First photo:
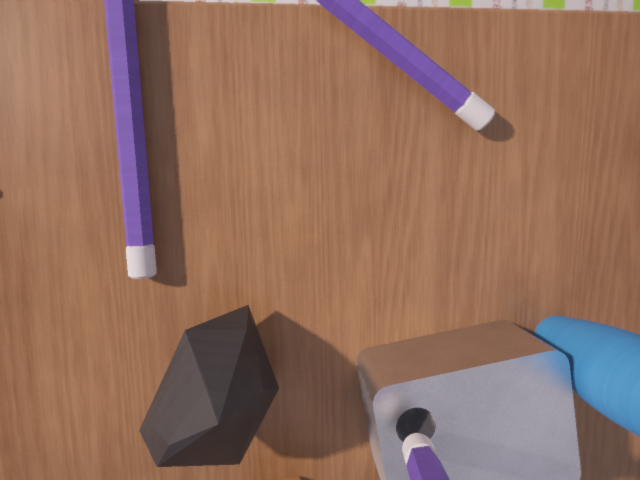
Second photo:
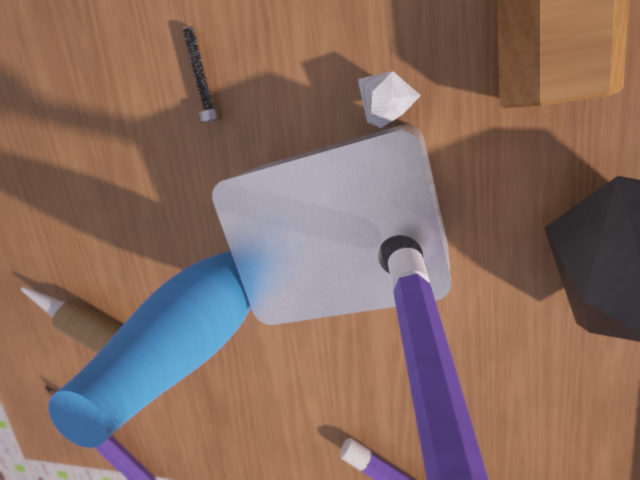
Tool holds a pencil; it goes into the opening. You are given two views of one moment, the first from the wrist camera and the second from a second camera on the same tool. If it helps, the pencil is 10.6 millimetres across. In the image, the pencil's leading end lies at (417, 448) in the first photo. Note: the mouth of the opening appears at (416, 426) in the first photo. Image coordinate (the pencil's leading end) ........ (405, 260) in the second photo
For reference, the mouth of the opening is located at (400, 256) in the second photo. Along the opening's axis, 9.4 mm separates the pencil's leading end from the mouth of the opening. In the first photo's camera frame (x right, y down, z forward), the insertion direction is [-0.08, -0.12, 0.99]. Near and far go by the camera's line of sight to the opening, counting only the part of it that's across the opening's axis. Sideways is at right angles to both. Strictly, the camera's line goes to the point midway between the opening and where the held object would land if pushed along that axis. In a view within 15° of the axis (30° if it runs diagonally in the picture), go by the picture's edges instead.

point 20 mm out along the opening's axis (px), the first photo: (435, 462)
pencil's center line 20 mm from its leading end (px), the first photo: (426, 470)
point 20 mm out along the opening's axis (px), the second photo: (395, 280)
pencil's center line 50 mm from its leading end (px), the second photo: (438, 402)
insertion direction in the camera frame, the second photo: [0.25, -0.31, 0.92]
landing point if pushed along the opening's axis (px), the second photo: (406, 249)
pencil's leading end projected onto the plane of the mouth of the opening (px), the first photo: (409, 432)

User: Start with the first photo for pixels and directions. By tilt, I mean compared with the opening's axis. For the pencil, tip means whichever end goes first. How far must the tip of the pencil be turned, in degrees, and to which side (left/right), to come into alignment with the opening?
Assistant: 2 degrees, left

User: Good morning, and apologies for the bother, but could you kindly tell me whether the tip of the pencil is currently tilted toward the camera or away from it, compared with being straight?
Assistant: Away

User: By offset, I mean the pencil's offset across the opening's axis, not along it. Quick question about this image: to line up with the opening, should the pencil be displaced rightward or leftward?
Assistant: It should be displaced rightward.

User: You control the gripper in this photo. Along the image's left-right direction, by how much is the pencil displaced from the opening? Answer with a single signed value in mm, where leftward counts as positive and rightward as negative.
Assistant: +3.0 mm

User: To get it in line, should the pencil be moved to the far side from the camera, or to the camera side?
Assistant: To the camera side, 1.0 mm.

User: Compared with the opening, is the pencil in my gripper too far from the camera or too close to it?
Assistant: It's too far from the camera.

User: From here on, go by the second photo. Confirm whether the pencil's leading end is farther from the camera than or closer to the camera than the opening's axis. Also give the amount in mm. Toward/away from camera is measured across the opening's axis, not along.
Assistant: closer, 2.7 mm

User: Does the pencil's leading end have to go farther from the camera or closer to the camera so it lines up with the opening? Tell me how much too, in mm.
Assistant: farther, 2.7 mm
